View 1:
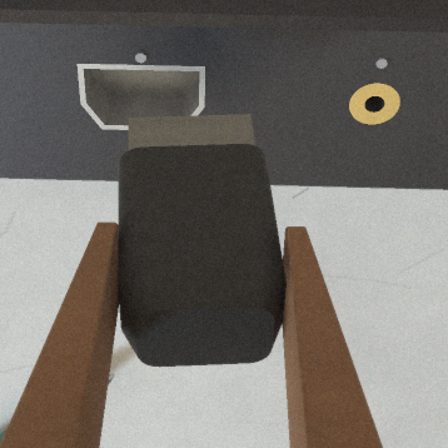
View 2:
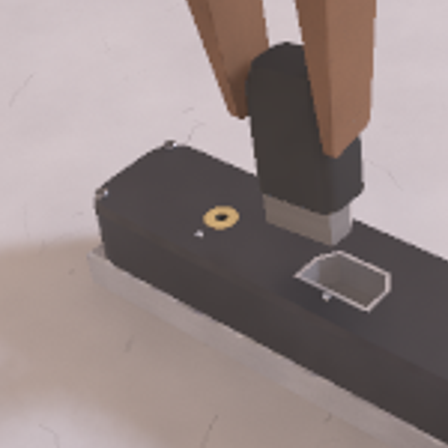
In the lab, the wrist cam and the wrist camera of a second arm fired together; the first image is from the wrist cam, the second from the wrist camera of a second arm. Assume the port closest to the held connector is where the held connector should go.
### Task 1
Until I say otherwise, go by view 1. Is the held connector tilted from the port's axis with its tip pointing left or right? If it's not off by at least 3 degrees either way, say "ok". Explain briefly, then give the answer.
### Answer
Tip at (189, 143)
30 mm back along its center line: (199, 265)
If it were straight, that would be at (182, 262)
The difference has a component of 16.5 px right
At about 6.36 px/mm, that's 16.5 / 6.36 = 2.6 mm
Its rear end leans asin(2.6 / 30) = 5° that way, so its tip points left
Answer: left

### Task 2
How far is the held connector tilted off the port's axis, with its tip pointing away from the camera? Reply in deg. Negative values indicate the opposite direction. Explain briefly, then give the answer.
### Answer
Tip at (189, 143)
30 mm back along its center line: (199, 265)
If it were straight, that would be at (182, 262)
The difference has a component of 2.4 px away from the camera
At about 4.48 px/mm, that's 2.4 / 4.48 = 0.5 mm
Its rear end leans asin(0.5 / 30) = 1° that way, so its tip points towards the camera
Answer: -1

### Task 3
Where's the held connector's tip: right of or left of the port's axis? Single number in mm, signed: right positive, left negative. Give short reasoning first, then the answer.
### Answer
Tip at (189, 143), port at (142, 98)
Gap along the axis ≈ 14.8 mm
Pushed straight in, it lands at (192, 94)
Its miss has a component of 49.3 px right
Scale that way ≈ 5.25 px/mm
Offset = 49.3 / 5.25 = 9.4 mm
Answer: 9.4

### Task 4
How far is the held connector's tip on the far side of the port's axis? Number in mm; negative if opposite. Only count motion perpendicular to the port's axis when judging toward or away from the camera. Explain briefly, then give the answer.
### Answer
View 1: tip at (189, 143), port at (142, 98)
View 2: tip at (314, 222), port at (347, 277)
Let g be the gap along the axis, d the offset away from view 1's camera, and s the offset to the right in view 1
s ≈ 9.4 mm
In view 1 it looks 6.8 mm out along the axis: 0.59 g + 0.81 d - 0.03 s = 6.8
In view 2 it looks -8.2 mm across the axis (right is positive): 0.67 d - 0.74 s = -8.2
Solving: g = 14.6 mm, d = -1.9 mm
Answer: -1.9

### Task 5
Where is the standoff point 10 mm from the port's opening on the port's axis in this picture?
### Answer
(138, 130)

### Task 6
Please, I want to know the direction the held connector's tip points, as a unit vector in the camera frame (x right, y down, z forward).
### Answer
[-0.05, -0.71, 0.70]

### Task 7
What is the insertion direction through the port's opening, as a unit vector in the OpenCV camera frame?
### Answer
[0.03, -0.70, 0.72]

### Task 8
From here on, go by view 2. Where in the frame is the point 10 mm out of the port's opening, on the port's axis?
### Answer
(347, 248)

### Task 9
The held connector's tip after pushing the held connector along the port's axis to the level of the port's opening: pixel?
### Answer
(316, 266)
